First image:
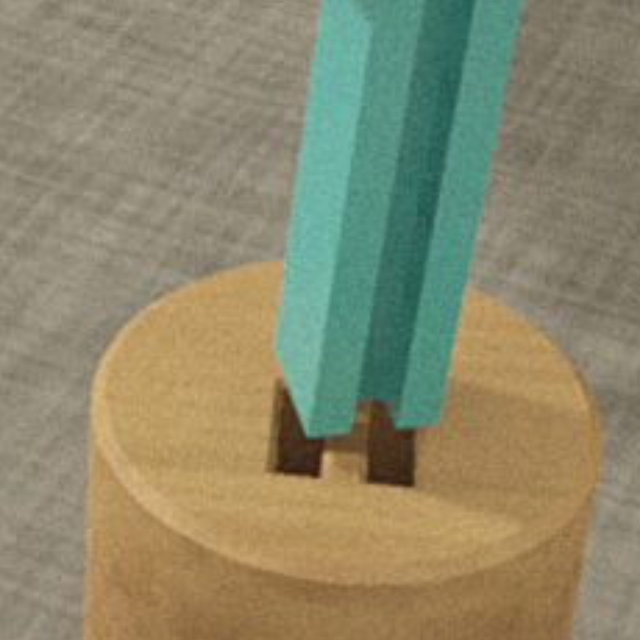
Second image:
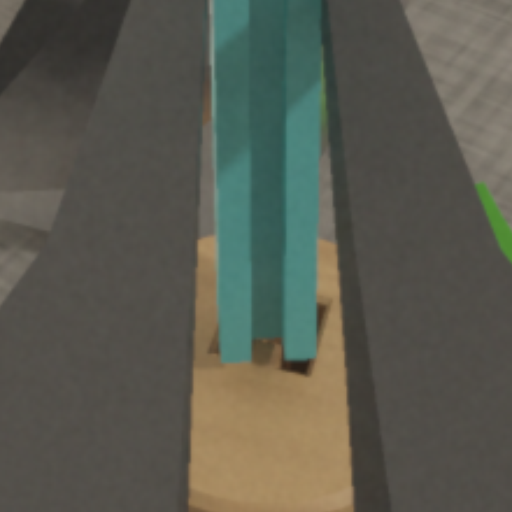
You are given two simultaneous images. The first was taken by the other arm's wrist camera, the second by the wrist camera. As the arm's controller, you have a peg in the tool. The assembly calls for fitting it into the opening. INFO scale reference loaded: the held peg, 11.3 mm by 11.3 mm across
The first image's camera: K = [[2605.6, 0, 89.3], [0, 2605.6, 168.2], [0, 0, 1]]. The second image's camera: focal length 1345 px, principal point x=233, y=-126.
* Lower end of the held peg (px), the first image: x=354, y=384
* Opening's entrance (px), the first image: x=347, y=431
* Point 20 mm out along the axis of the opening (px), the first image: x=368, y=237
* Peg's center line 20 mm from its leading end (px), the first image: x=385, y=200
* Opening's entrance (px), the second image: x=271, y=324
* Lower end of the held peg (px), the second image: x=264, y=326
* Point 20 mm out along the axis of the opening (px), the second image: x=275, y=205
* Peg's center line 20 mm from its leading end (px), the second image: x=264, y=194
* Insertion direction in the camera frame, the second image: [-0.01, 0.87, 0.49]
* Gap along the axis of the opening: 3 mm
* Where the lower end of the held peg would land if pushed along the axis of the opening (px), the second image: x=264, y=342
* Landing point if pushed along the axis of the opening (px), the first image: x=351, y=409
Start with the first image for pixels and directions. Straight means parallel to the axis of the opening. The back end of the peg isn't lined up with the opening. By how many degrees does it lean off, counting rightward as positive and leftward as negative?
+3°
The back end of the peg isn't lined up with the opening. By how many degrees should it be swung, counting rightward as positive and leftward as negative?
-3°
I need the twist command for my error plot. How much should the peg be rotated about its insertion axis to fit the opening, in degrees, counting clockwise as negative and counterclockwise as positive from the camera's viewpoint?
-19°
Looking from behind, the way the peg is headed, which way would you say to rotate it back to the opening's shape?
Clockwise.
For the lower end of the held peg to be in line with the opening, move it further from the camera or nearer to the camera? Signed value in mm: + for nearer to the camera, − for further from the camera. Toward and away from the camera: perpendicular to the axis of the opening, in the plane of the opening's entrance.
3
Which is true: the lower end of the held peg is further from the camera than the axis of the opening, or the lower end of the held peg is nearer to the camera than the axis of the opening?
Further
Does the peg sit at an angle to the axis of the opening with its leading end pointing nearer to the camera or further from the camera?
Further
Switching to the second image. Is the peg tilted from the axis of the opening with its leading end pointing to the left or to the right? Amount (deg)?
Right, 2°
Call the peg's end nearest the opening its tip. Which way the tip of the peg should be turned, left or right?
It should be turned to the left.
